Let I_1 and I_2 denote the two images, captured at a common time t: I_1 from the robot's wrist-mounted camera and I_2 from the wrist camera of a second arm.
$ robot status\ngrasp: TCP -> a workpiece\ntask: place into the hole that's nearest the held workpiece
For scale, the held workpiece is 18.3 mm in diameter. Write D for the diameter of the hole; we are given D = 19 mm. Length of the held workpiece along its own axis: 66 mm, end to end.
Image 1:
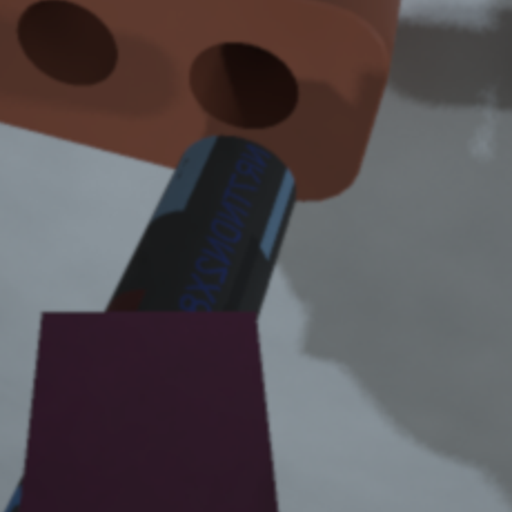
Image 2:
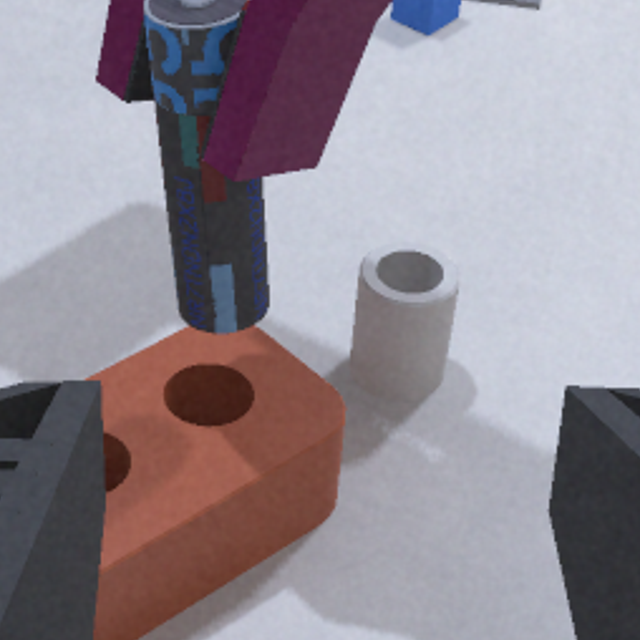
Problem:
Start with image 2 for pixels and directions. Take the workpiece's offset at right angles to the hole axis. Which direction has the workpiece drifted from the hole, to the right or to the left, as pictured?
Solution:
It has drifted to the right.
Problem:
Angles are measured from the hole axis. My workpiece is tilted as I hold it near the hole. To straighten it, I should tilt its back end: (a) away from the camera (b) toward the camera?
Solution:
b
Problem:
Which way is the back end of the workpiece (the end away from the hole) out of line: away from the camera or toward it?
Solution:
Away from the camera
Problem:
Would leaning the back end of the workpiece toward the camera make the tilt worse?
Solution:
No
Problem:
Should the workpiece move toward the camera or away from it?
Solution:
toward
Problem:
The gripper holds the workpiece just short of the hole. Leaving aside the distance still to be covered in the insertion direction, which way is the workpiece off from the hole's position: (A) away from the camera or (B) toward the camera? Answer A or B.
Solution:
A
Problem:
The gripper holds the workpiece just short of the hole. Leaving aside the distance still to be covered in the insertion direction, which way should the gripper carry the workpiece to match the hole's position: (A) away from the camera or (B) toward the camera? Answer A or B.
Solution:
B
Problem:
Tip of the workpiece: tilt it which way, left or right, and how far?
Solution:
5° to the left
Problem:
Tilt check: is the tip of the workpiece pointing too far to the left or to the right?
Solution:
right
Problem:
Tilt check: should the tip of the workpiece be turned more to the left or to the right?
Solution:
left
